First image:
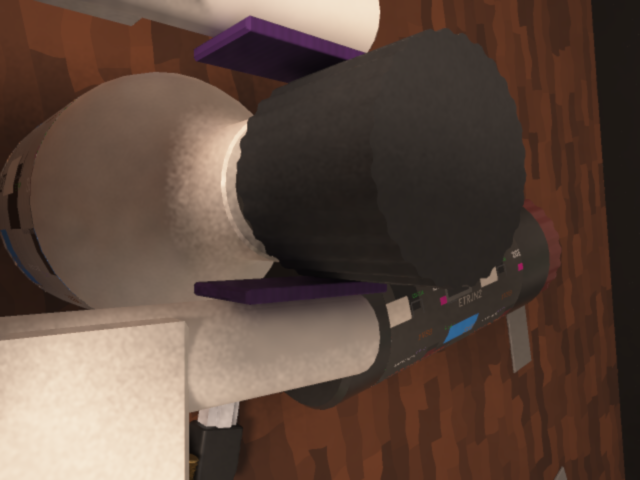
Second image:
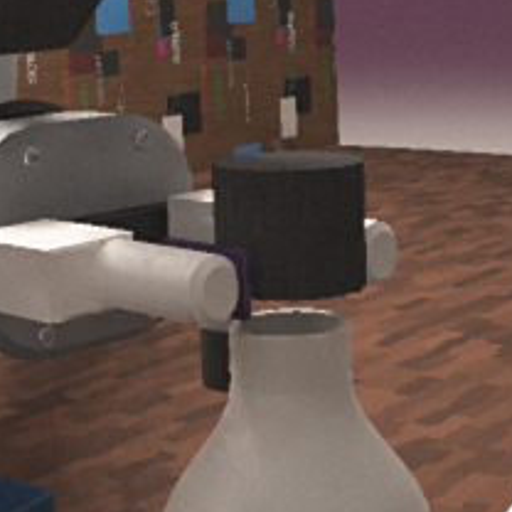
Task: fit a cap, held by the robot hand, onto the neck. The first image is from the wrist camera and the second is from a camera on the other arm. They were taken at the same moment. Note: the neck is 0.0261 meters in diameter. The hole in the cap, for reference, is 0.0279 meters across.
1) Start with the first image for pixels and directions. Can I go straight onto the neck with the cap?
Yes. It's lined up and straight, so guide it straight on.
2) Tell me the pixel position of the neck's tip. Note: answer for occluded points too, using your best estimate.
[289, 187]
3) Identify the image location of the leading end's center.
[321, 179]
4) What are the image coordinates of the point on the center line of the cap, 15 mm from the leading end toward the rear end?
[390, 170]
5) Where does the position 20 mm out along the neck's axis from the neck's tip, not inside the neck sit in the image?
[370, 177]
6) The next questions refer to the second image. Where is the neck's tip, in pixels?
[289, 322]
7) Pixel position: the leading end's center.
[291, 284]
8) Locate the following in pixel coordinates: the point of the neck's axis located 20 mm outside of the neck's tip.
[285, 230]
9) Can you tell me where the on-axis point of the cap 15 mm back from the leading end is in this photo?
[289, 215]
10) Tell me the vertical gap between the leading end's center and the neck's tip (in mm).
8.2
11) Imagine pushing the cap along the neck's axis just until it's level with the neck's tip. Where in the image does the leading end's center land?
[293, 322]
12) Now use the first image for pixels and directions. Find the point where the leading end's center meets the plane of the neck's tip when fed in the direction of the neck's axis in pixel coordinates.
[291, 183]
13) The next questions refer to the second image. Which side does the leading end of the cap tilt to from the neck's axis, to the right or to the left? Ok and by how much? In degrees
0.6° left
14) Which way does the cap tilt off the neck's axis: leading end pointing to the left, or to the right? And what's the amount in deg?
0.6° left
